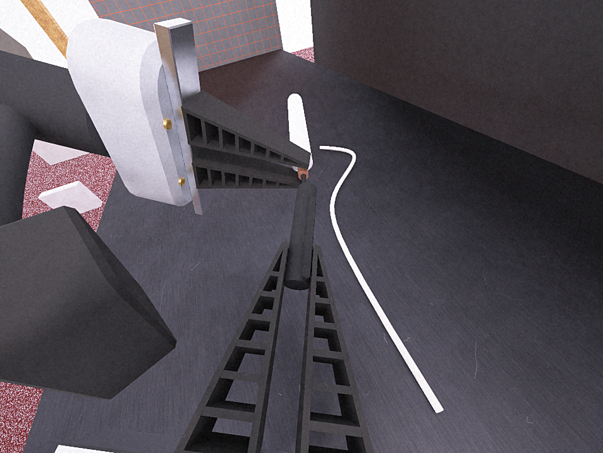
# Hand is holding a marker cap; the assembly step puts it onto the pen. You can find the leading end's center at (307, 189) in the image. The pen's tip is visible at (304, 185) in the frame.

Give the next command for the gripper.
Tilt the marker cap's back end 9° right and 4° to the near side, pivoting on its leading end. Move the marker cap 1.2 mm left and 0.7 mm to the near side. Then push it straight on.
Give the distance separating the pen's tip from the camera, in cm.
12.2 cm
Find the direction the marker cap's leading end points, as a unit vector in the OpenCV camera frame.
[0.10, -0.81, 0.58]
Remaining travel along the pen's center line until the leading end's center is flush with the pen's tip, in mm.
3.0 mm
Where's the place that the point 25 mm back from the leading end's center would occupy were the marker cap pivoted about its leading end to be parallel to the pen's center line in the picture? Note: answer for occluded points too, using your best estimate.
(311, 223)
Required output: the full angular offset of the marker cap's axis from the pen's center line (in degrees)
10
